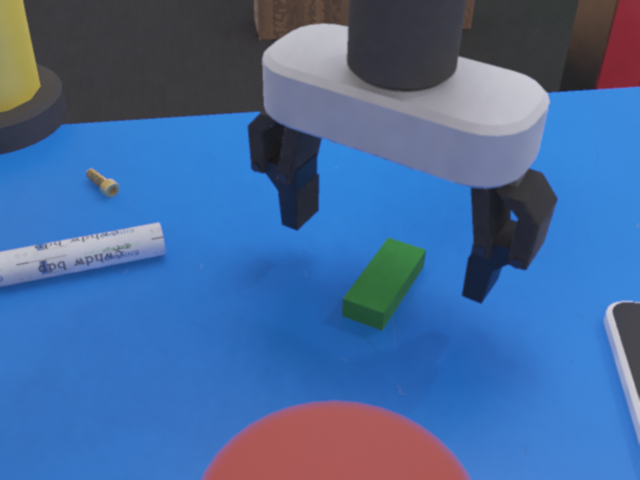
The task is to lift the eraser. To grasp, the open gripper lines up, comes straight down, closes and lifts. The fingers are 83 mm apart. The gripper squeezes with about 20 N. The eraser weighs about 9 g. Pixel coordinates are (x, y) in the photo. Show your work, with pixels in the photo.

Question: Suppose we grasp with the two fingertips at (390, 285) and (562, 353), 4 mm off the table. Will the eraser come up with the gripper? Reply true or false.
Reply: Way in: a finger hits the eraser at (381, 286).
Answer: false
